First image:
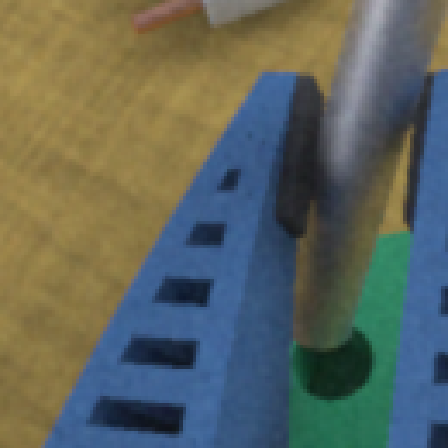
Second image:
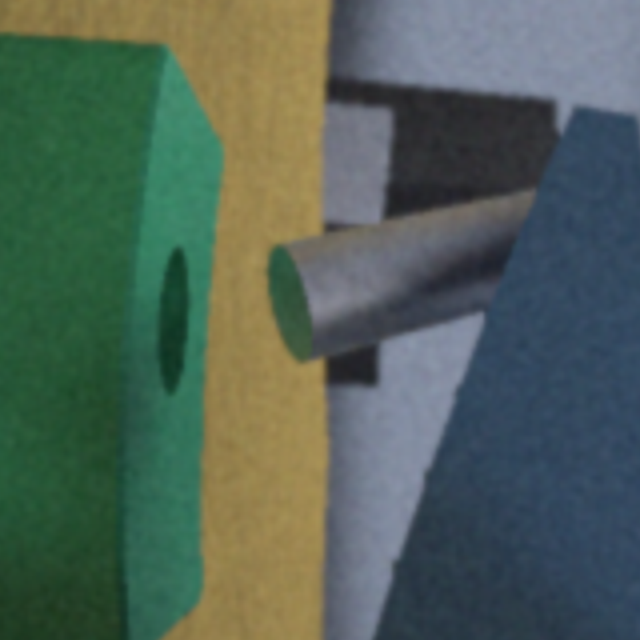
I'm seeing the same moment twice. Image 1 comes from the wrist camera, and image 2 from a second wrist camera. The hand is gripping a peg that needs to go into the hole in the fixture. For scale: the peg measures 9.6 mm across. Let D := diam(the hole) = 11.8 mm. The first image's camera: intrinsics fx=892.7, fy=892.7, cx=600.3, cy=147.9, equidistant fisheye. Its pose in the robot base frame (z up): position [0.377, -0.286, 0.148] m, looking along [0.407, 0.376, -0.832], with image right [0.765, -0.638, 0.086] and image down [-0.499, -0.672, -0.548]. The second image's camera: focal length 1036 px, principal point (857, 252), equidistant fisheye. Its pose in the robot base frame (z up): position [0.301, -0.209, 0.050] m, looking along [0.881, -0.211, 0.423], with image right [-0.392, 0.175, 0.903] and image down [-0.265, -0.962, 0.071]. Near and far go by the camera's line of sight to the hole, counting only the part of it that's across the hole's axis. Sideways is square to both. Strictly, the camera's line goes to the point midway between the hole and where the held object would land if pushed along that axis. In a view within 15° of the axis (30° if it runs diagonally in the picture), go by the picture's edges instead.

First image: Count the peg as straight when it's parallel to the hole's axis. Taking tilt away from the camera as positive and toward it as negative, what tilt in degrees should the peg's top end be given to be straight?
-12°
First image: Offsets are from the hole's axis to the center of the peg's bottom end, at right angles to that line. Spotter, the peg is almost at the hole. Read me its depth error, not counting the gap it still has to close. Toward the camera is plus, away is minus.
-2 mm
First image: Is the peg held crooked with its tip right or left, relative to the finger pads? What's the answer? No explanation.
Left
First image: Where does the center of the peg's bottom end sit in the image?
(315, 322)
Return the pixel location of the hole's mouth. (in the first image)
(332, 360)
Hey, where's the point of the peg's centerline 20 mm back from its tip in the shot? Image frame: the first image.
(344, 203)
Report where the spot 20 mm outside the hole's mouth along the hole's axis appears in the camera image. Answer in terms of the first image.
(301, 303)
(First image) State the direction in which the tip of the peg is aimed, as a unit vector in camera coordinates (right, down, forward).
[-0.36, 0.81, 0.47]
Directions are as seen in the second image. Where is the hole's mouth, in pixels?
(174, 320)
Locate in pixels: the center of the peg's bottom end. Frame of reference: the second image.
(288, 304)
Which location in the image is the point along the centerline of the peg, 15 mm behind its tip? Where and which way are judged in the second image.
(445, 265)
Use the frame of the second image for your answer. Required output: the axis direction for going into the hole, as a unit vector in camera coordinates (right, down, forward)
[-0.90, -0.07, -0.42]
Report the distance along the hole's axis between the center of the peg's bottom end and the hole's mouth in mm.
10 mm
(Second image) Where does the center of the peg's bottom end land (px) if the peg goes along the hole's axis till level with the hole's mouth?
(175, 296)
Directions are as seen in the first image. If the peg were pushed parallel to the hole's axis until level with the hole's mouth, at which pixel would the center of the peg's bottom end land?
(329, 347)
